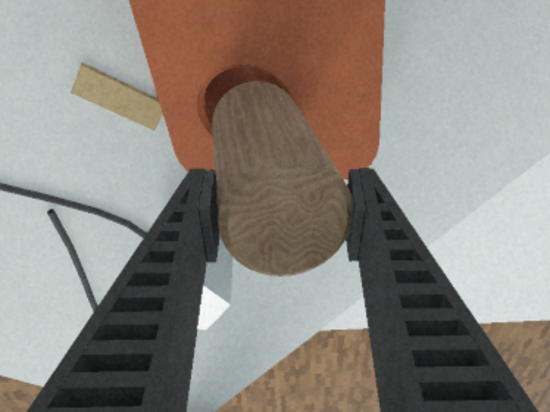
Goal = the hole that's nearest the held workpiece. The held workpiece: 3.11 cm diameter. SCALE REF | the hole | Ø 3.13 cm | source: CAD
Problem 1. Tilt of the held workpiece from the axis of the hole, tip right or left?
Left

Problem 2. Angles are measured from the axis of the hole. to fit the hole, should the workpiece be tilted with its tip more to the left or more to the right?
right

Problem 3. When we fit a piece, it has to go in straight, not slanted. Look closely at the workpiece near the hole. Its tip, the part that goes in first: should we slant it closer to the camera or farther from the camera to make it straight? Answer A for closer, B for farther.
A

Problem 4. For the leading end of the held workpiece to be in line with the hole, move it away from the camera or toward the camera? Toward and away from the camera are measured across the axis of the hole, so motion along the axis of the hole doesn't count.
Toward

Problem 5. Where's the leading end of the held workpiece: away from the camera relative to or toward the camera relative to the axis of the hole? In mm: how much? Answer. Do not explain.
Away, 1 mm
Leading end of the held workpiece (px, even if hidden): (256, 124)
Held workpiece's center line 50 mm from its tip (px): (274, 180)
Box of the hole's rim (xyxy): [202, 70, 288, 146]
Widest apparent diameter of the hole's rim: 88 px
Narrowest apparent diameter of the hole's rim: 75 px
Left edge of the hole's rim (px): (202, 100)
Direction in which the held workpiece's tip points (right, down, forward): [-0.17, -0.46, 0.87]
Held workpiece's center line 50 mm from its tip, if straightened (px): (238, 220)
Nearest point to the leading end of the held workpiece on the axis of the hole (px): (243, 118)
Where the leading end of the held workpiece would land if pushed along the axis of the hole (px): (257, 115)
